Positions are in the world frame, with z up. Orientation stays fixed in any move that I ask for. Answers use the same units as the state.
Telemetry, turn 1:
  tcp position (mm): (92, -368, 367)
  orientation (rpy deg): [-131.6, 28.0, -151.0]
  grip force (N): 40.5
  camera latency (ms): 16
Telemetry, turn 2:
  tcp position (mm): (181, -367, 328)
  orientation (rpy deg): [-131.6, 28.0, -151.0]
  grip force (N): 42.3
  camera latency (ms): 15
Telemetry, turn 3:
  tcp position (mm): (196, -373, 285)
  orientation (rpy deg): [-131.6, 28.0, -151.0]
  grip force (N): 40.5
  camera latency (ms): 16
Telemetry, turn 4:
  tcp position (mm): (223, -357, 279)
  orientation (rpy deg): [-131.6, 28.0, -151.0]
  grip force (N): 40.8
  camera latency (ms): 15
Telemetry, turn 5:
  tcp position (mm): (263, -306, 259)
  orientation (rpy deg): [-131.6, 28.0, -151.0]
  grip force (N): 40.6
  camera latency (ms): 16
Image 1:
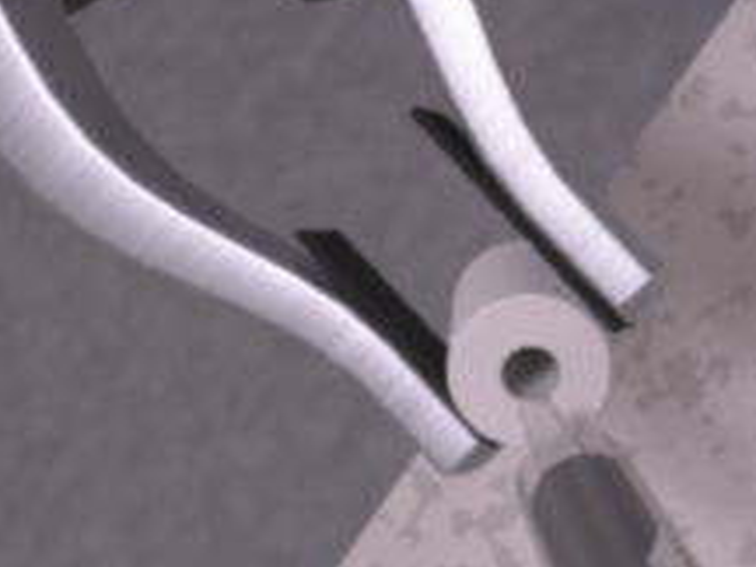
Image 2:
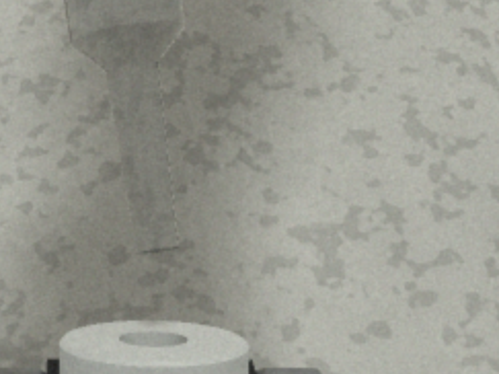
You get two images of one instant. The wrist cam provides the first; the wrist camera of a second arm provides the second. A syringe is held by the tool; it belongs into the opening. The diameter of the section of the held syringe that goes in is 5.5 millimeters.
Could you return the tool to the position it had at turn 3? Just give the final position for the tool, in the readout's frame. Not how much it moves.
(196, -373, 285)
